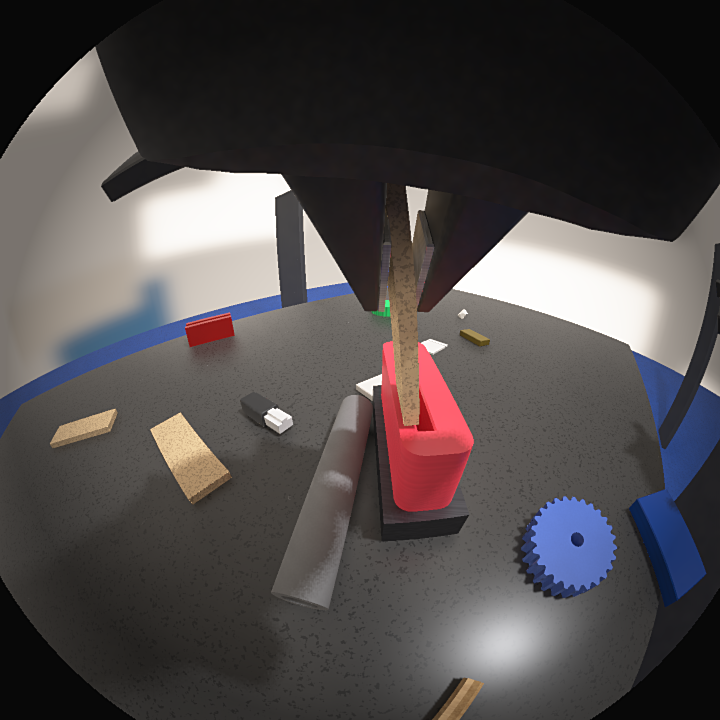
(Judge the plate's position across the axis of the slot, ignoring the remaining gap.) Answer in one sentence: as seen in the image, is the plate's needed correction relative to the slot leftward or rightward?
Its needed correction is rightward.

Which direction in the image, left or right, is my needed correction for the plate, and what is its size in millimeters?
Right, 4.9 mm

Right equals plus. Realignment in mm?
4.9 mm

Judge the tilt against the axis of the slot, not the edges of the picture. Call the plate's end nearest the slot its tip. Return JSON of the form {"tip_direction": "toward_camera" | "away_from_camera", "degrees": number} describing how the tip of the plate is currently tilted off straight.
{"tip_direction": "away_from_camera", "degrees": 2.6}

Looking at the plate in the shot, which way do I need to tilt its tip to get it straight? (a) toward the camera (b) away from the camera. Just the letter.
a

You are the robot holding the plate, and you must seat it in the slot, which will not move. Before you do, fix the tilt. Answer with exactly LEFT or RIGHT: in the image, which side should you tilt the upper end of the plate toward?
RIGHT
